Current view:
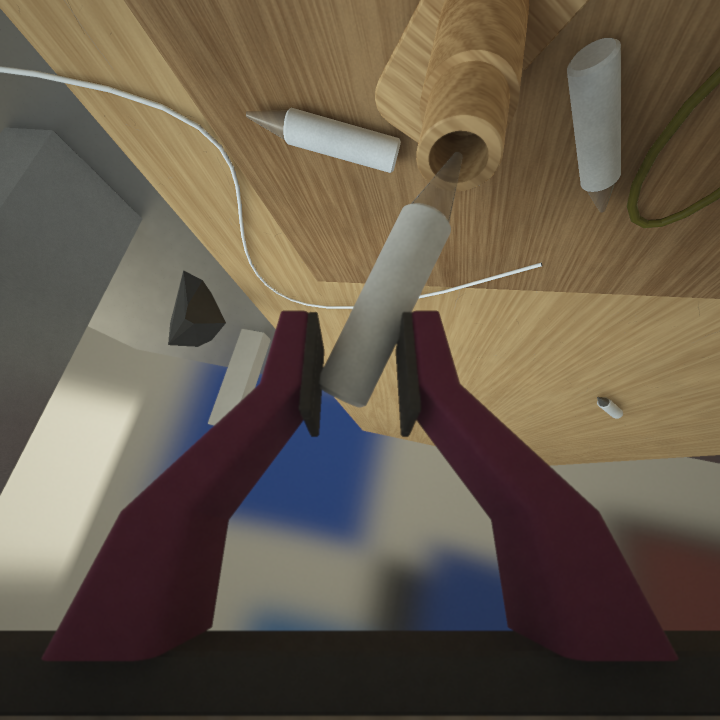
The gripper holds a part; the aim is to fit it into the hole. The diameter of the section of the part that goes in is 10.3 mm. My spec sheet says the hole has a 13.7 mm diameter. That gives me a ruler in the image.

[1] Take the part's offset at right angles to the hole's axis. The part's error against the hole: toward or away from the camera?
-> Toward
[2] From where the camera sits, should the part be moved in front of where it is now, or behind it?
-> behind
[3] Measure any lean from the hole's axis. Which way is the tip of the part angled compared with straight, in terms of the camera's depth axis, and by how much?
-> Toward the camera, 12°
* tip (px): (458, 155)
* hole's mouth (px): (457, 158)
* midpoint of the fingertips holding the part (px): (360, 331)
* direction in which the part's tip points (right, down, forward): [0.44, -0.90, 0.04]
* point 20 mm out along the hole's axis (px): (445, 227)
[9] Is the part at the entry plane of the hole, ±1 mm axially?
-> yes
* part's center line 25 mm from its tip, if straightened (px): (442, 245)
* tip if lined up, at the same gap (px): (457, 160)
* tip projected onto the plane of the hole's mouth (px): (458, 153)
